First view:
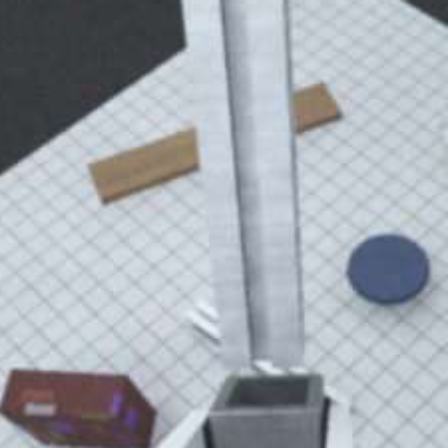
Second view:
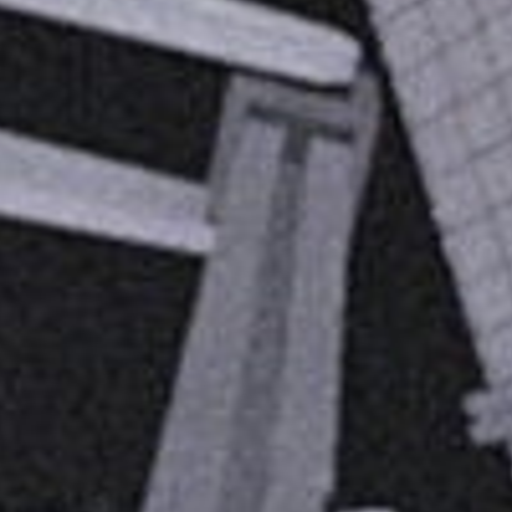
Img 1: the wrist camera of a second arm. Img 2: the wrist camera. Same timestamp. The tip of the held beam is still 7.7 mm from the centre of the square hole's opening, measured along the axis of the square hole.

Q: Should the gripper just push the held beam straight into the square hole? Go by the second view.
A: Yes. It's lined up and straight, so push it straight in.

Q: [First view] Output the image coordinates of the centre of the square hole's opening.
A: (269, 391)

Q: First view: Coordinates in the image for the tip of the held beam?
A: (266, 356)

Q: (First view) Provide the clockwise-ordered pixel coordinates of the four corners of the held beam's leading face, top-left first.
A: (234, 345), (305, 344), (301, 367), (222, 369)

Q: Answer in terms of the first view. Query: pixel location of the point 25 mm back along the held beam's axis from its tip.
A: (256, 225)

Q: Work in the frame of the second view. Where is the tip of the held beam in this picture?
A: (286, 184)

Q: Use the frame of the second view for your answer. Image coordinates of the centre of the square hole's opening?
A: (289, 169)

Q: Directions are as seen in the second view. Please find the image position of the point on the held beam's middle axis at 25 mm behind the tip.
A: (276, 245)

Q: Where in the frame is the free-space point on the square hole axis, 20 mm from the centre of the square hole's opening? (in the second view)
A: (283, 213)

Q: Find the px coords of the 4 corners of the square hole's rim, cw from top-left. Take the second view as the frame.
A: (247, 100), (356, 130), (329, 234), (224, 206)

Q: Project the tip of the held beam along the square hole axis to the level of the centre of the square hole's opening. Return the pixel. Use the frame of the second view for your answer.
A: (288, 168)

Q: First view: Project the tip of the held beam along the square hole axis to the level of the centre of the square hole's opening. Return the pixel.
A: (269, 391)
